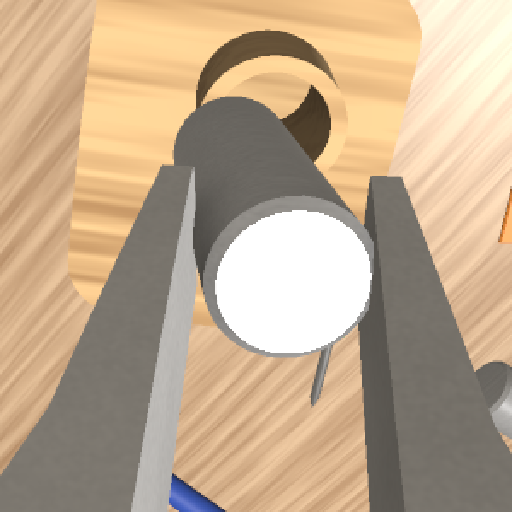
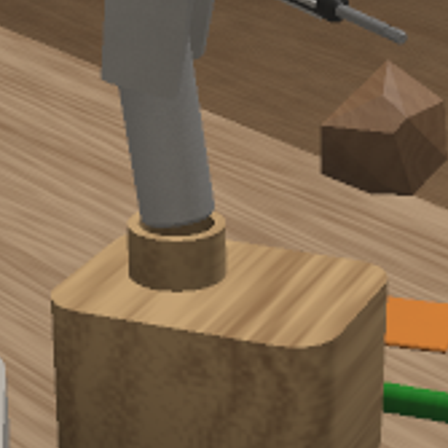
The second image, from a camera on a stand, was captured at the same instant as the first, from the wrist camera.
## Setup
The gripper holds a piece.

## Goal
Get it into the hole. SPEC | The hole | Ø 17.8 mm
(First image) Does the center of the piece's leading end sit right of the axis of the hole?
no

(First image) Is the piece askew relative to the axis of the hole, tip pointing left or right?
left

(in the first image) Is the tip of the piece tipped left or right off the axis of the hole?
left

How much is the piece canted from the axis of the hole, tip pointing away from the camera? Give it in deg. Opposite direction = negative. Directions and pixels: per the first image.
9

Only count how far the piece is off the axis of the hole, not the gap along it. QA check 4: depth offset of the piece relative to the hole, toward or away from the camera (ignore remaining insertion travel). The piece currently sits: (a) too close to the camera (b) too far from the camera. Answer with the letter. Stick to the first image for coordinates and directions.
b
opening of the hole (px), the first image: [273, 127]
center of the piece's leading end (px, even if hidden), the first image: [231, 151]
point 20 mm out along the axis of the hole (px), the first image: [287, 189]
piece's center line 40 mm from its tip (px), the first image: [280, 254]
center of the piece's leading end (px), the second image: [178, 218]
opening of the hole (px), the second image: [176, 222]
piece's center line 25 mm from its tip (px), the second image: [161, 109]
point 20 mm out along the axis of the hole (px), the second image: [175, 139]
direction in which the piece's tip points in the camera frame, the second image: [0.14, 0.90, 0.41]
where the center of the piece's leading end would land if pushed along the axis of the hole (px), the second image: [178, 233]
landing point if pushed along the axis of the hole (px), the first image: [230, 141]
